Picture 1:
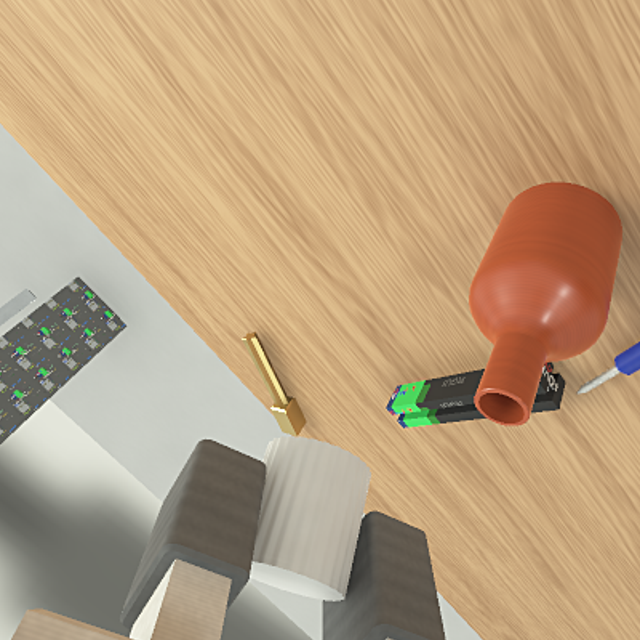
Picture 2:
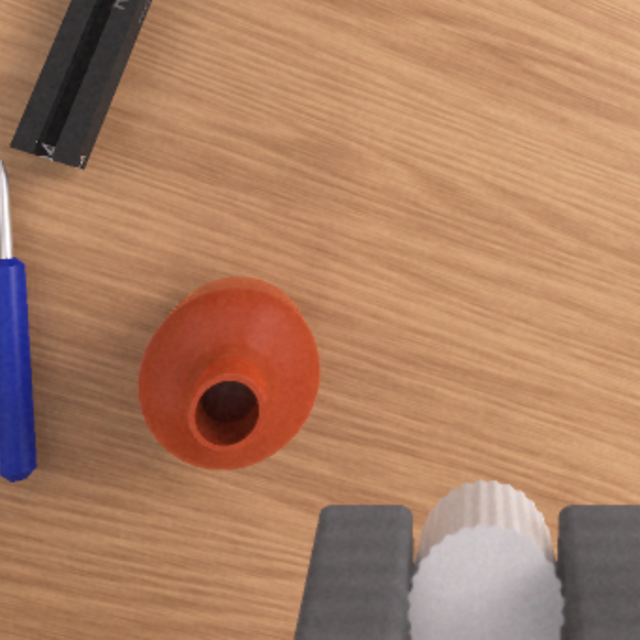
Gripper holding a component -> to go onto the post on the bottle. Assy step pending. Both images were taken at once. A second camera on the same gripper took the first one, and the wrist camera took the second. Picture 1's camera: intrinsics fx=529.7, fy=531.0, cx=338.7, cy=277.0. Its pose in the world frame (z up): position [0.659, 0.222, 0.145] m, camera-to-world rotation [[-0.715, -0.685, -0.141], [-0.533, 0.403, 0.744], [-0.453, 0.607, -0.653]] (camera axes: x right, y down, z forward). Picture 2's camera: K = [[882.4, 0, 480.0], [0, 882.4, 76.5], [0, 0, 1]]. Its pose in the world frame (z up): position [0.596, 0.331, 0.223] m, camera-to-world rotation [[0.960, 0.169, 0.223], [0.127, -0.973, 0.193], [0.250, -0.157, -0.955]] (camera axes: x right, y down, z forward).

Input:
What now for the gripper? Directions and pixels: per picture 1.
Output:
Tilt the component's rear end 13° left and 6° to the near side, pivoting on its leading end. Move the component 25.6 mm right and 21.6 mm to the far side. Then slide it straight on.
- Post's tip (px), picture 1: (501, 408)
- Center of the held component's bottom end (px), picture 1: (319, 461)
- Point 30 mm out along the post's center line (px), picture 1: (459, 534)
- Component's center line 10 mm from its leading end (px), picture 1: (300, 528)
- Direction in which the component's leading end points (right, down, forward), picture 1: [0.25, -0.75, 0.62]
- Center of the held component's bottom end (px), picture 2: (485, 550)
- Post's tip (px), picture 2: (227, 413)
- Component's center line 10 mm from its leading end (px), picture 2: (485, 583)
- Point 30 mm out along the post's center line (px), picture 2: (221, 461)
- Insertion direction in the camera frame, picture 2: [-0.25, 0.16, 0.96]
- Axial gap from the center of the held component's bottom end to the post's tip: 40.1 mm
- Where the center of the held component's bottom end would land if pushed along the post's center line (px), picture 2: (423, 465)
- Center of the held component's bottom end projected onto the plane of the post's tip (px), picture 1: (413, 296)
